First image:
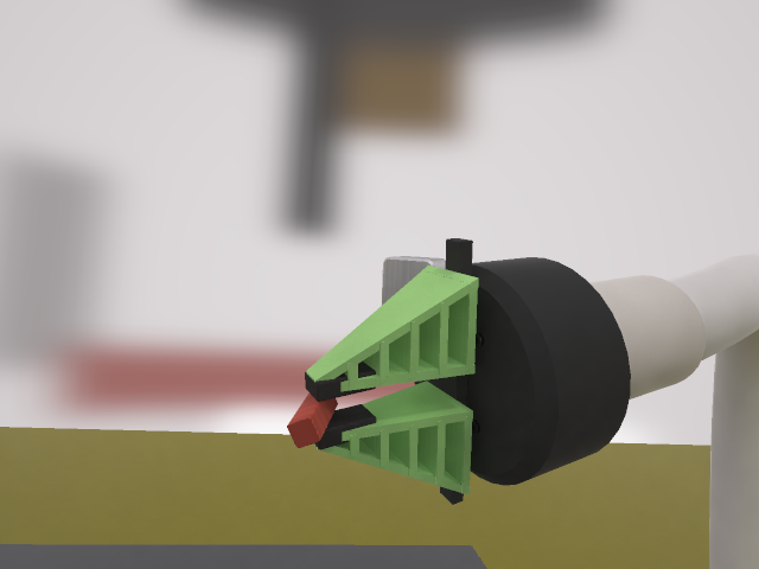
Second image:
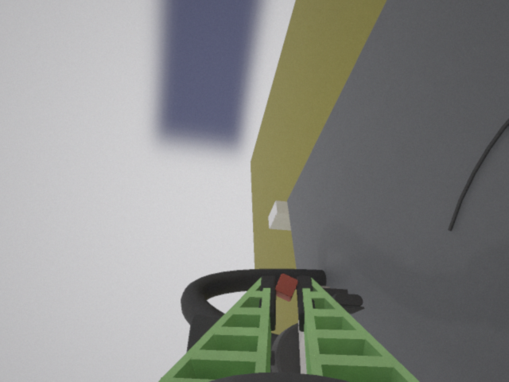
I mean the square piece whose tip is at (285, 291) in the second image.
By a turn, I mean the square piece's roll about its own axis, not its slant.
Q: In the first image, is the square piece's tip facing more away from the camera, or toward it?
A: Toward
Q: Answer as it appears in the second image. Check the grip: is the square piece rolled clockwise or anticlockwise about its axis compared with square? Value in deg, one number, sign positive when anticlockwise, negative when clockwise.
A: -23
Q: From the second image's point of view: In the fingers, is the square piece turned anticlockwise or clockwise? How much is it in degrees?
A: Clockwise, 23 degrees
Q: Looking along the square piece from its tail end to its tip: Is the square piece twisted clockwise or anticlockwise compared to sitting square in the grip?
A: Clockwise
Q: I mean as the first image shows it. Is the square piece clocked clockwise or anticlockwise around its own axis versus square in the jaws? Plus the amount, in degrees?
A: Anticlockwise, 23 degrees
